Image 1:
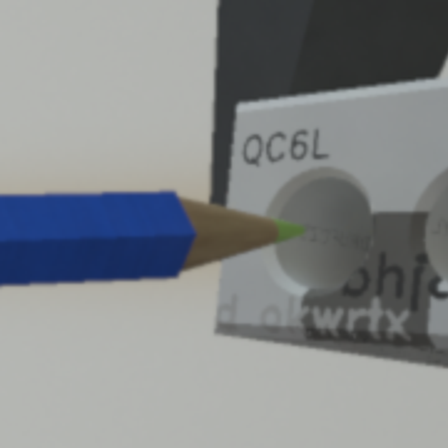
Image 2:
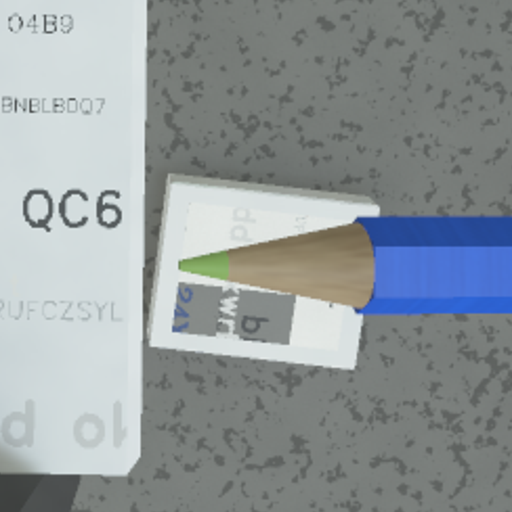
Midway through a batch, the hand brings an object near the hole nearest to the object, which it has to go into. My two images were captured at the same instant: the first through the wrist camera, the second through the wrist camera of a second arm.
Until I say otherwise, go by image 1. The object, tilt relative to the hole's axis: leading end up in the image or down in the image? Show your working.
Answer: Leading end at [301, 230]
30 mm back along its center line: [60, 238]
If it were straight, that would be at [63, 187]
The difference has a component of 50.6 px down in the image
At about 10.4 px/mm, that's 50.6 / 10.4 = 4.9 mm
Its back end leans asin(4.9 / 30) = 9° that way, so its leading end points up in the image
Answer: Up
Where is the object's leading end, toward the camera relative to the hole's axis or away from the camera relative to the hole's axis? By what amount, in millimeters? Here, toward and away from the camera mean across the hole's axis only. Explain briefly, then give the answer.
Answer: Image 1: leading end at [301, 230], hole at [315, 231]
Image 2: leading end at [179, 265], hole at [133, 289]
Let g be the gap along the axis, d the offset away from image 1's camera, and s the offset downward in image 1
s ≈ 0.1 mm
In image 1 it looks 1.2 mm out along the axis: 0.67 g + 0.74 d = 1.2
In image 2 it looks 4.5 mm out along the axis: 1.0 g - 0.05 s = 4.5
Solving: g = 4.5 mm, d = -2.5 mm
Answer: Toward, 2.5 mm
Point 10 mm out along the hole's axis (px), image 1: [241, 218]
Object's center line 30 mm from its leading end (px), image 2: [465, 264]
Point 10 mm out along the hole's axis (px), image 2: [236, 291]
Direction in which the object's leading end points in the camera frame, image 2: [-0.99, -0.02, -0.15]
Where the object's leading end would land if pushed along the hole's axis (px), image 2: [133, 264]
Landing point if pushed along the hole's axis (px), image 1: [334, 236]
